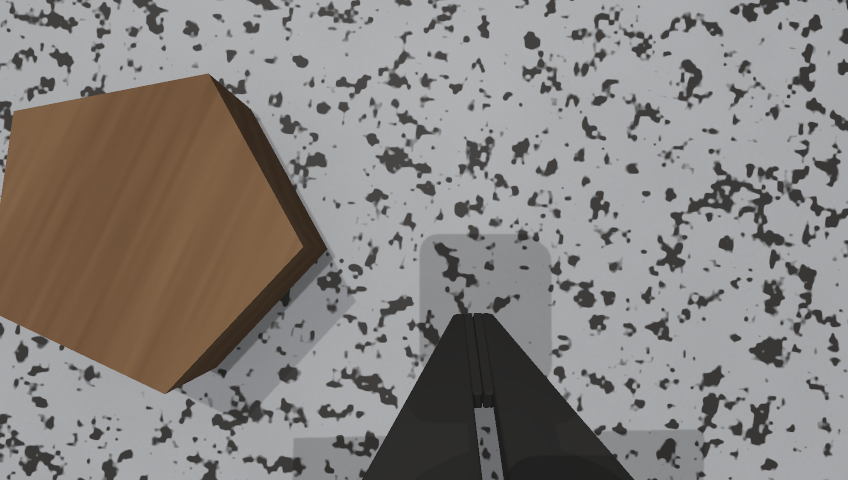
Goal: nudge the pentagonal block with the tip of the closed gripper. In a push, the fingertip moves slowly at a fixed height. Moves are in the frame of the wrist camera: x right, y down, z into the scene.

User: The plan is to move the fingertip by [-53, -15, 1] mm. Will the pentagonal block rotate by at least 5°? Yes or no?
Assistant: No
